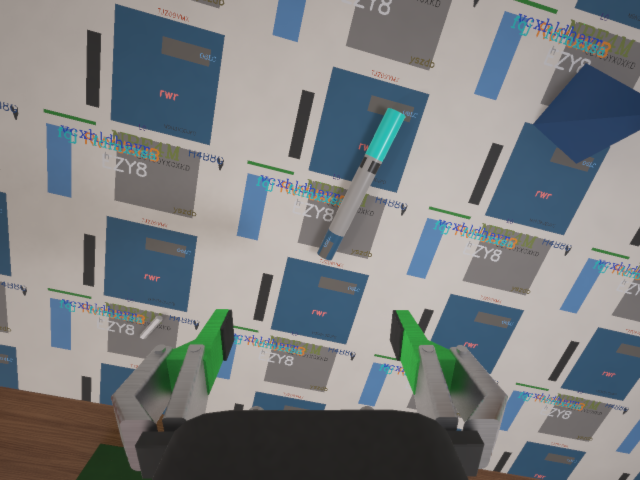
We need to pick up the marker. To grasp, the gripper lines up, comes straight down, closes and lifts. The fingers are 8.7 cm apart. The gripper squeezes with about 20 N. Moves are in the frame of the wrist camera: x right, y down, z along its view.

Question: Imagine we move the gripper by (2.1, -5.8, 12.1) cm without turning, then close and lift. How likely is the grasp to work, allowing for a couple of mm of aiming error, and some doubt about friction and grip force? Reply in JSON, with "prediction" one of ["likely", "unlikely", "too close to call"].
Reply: {"prediction": "too close to call"}
